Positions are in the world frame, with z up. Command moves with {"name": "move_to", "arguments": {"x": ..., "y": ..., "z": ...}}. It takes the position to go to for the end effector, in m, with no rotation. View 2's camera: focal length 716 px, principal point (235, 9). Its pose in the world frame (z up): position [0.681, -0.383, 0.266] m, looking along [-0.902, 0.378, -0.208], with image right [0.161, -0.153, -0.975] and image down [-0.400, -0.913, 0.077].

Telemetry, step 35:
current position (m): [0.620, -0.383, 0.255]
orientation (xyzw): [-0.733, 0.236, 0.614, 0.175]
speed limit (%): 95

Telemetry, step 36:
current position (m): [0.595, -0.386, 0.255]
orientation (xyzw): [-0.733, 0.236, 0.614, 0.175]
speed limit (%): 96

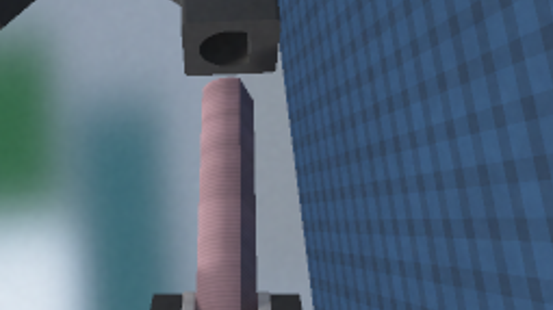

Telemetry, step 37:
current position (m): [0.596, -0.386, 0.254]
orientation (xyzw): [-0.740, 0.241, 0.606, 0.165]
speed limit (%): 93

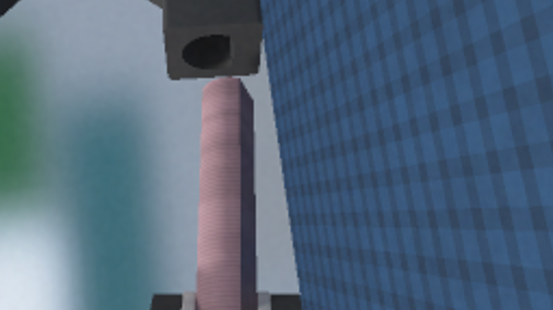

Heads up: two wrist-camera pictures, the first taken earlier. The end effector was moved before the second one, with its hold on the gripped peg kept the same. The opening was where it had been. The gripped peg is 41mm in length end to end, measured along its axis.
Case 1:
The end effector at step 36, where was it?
[0.595, -0.386, 0.255]
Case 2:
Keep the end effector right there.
{"name": "move_to", "arguments": {"x": 0.596, "y": -0.386, "z": 0.254}}
